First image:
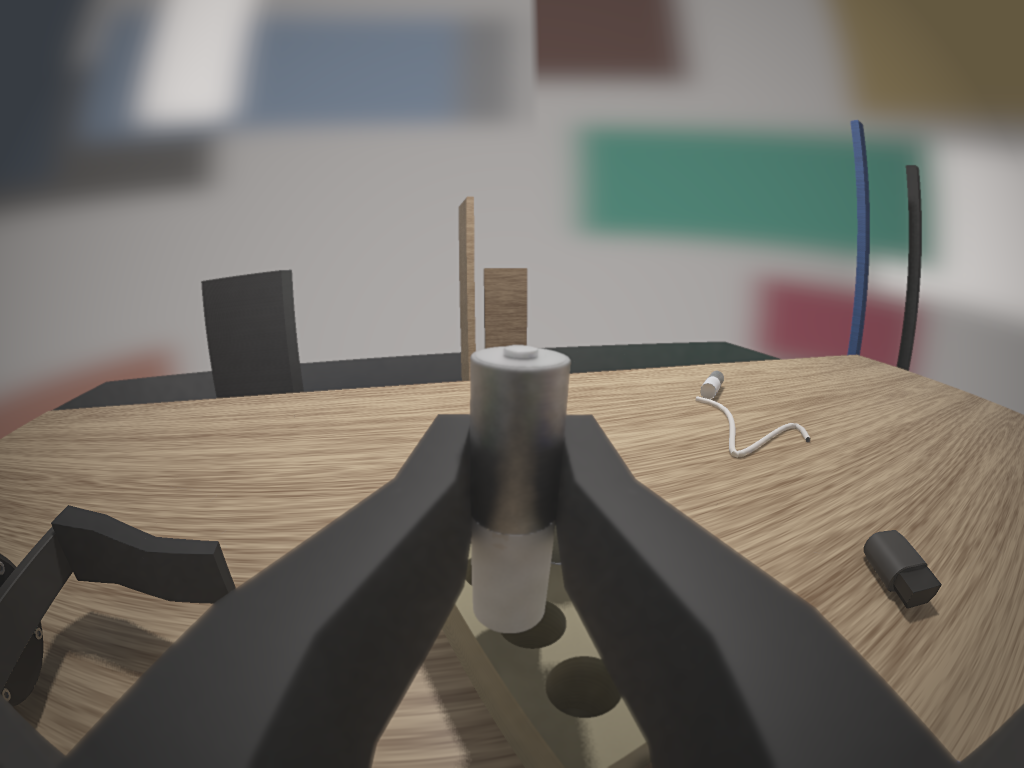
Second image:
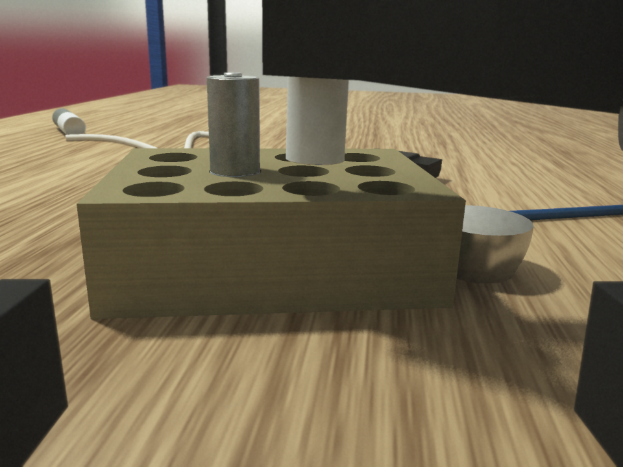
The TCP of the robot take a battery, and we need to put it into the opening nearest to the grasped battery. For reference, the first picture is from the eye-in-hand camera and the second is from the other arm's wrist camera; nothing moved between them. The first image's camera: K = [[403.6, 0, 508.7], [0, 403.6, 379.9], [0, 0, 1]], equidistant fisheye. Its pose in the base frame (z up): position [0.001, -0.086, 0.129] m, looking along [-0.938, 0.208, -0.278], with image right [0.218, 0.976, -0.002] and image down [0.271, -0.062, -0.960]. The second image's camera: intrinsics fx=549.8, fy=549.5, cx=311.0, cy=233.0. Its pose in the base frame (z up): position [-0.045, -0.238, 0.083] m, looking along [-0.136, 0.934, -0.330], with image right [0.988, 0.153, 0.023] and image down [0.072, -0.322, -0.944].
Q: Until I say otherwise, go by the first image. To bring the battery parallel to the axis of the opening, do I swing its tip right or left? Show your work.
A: Tip at [508, 607]
50 mm back along its center line: [517, 431]
If it were straight, that would be at [508, 431]
The difference has a component of 9.2 px right
At about 5.15 px/mm, that's 9.2 / 5.15 = 1.8 mm
Its top leans asin(1.8 / 50) = 2° that way, so its tip points left
=> right
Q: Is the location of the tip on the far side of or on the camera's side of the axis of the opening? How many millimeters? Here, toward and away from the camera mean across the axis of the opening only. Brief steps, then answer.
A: The first image: tip at [508, 607], opening at [532, 622]
The second image: tip at [315, 160], opening at [311, 188]
Let g be the gap along the axis, d the offset away from the first image's camera, and s the offset to the right in the first image
s ≈ -6.4 mm
In the first image it looks 3.7 mm out along the axis: 0.64 g + 0.77 d + 0.03 s = 3.7
In the second image it looks 8.6 mm out along the axis: 0.97 g + 0.1 d + 0.23 s = 8.6
Solving: g = 10.8 mm, d = -3.9 mm
=> camera's side, 3.9 mm
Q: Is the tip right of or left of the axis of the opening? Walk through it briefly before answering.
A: Tip at [508, 607], opening at [532, 622]
Gap along the axis ≈ 10.8 mm
Pushed straight in, it lands at [508, 632]
Its miss has a component of 23.2 px left
Scale that way ≈ 3.64 px/mm
Offset = 23.2 / 3.64 = 6.4 mm
=> left
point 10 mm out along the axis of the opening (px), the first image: [533, 599]
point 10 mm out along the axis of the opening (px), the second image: [311, 158]
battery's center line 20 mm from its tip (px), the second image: [317, 94]
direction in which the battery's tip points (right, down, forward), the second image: [-0.04, 0.95, 0.30]
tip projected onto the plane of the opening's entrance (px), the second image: [314, 193]
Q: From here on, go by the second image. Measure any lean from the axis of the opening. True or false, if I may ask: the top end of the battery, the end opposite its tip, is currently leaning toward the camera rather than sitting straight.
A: False
